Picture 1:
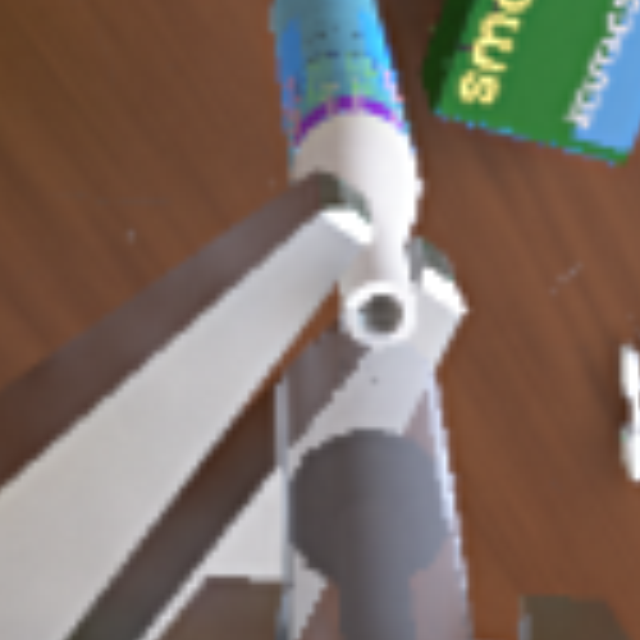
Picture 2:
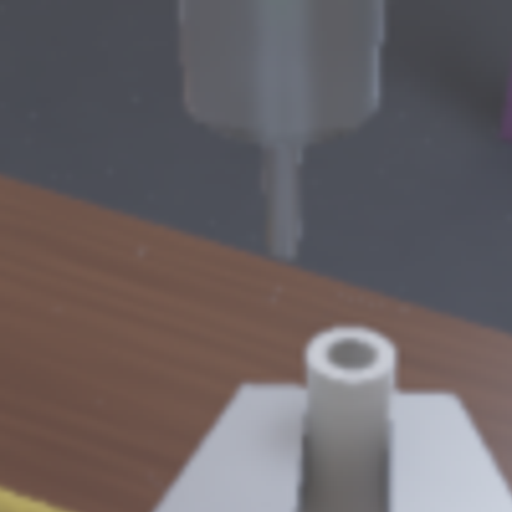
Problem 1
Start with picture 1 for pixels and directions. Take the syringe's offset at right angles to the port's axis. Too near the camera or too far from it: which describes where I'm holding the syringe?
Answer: Too near the camera.
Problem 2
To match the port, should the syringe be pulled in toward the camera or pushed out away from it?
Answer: Pushed out
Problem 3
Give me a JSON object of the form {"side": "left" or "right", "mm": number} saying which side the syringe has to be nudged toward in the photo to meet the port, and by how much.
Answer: {"side": "right", "mm": 4}
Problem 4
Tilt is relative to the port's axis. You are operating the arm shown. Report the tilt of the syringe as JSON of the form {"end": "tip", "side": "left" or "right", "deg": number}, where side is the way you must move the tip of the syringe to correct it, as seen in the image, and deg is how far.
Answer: {"end": "tip", "side": "left", "deg": 2}
